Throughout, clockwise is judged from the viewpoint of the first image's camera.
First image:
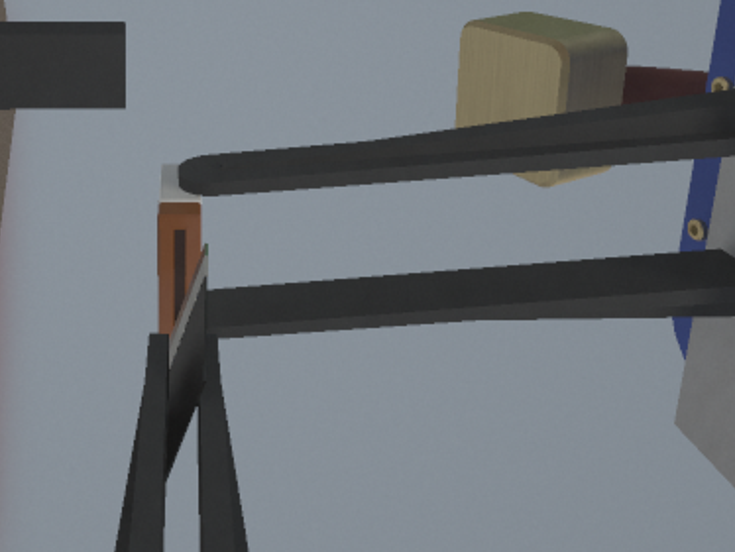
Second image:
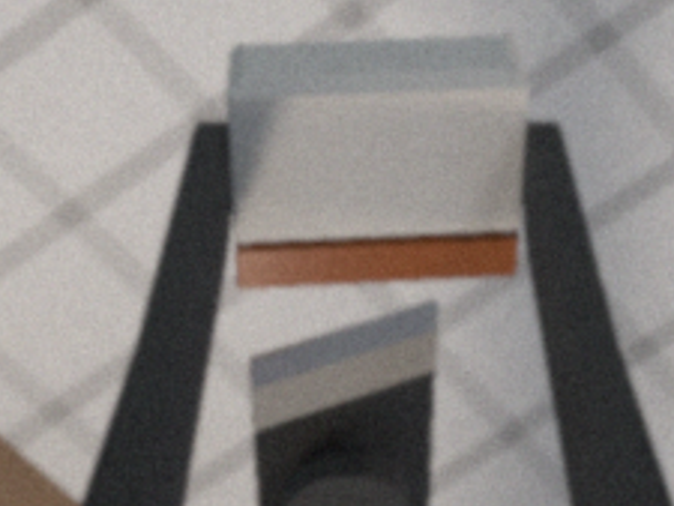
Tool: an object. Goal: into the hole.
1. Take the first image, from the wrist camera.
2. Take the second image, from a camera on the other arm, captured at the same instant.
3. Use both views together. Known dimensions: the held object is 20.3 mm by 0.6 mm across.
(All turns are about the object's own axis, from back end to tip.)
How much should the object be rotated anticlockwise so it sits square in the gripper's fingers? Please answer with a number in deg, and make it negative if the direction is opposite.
17.3
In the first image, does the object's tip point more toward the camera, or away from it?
away
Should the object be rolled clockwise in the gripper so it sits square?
no
